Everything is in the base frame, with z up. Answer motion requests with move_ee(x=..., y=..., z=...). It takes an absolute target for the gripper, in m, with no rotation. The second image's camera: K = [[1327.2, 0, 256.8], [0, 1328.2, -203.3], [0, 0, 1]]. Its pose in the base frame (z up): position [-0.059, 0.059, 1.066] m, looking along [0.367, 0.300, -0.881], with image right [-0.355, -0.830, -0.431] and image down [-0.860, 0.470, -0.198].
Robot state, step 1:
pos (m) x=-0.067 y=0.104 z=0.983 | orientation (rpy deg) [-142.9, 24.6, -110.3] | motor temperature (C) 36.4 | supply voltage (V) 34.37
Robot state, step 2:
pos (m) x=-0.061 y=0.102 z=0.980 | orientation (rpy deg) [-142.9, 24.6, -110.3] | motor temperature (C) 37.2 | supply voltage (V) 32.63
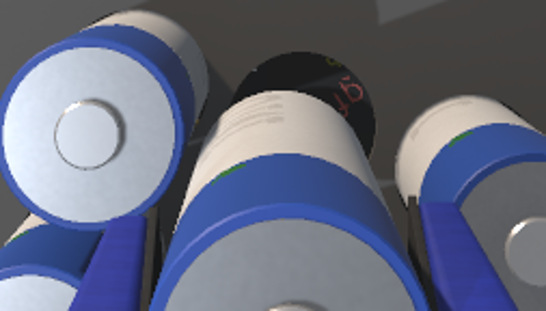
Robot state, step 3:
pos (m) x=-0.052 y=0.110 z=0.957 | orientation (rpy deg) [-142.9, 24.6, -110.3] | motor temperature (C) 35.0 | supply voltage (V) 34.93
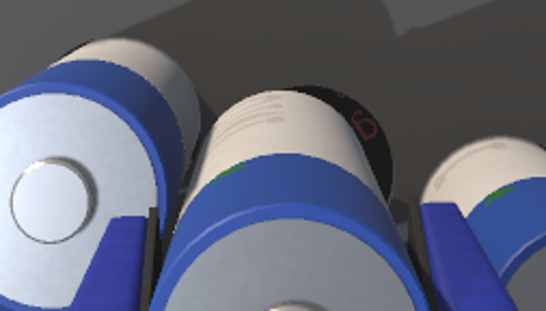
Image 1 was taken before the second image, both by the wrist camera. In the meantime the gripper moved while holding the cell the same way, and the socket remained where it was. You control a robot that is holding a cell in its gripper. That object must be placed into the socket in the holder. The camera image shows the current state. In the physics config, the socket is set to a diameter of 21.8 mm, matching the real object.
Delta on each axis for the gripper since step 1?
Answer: x=0.015 y=0.006 z=-0.026

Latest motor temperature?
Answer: 35.0 C
